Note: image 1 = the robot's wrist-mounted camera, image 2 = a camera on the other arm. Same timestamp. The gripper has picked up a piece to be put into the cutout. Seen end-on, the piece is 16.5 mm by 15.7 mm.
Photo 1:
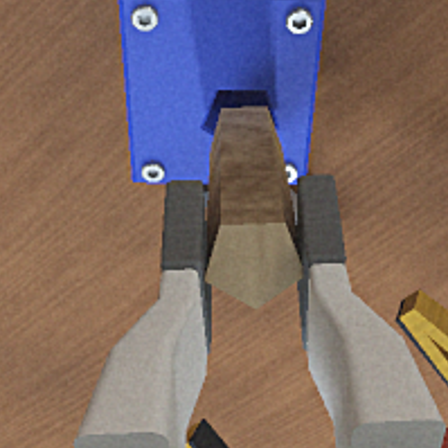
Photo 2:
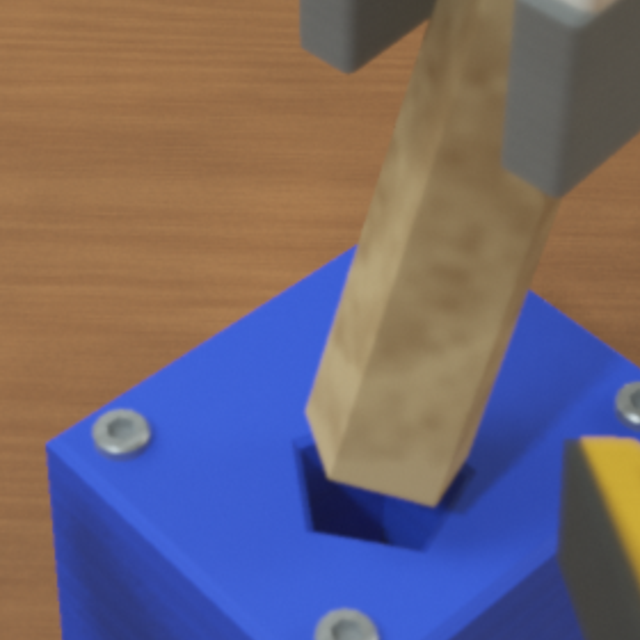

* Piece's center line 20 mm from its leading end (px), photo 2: [443, 278]
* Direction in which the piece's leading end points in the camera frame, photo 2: [-0.24, 0.85, 0.46]
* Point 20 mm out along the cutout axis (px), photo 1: [242, 174]
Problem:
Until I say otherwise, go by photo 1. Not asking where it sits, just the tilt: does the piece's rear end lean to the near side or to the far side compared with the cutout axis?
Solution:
Near side
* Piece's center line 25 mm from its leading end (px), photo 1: [248, 179]
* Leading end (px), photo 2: [385, 449]
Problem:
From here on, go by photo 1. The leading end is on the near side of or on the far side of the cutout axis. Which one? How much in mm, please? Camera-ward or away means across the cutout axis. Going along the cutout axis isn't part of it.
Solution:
Far side, 1 mm
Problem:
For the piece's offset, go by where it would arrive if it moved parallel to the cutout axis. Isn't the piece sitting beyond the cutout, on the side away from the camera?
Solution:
Yes
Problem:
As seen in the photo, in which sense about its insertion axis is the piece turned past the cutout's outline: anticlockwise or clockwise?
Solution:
anticlockwise
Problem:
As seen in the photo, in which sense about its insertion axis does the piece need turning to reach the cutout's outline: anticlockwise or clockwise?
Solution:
clockwise
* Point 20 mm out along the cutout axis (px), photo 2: [391, 340]
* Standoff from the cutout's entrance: 6 mm
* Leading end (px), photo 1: [245, 136]
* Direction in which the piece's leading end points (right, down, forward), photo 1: [-0.04, -0.38, 0.92]
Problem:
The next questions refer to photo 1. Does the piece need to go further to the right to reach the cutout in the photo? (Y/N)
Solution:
N
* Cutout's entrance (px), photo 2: [379, 478]
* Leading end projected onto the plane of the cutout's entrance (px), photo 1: [244, 120]
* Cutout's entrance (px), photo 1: [240, 118]
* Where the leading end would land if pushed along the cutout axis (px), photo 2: [381, 489]
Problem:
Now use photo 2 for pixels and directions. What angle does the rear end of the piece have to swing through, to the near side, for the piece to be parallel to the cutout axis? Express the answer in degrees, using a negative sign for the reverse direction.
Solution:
+14
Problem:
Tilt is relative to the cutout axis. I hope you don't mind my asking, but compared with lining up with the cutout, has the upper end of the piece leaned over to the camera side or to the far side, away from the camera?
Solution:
Far side
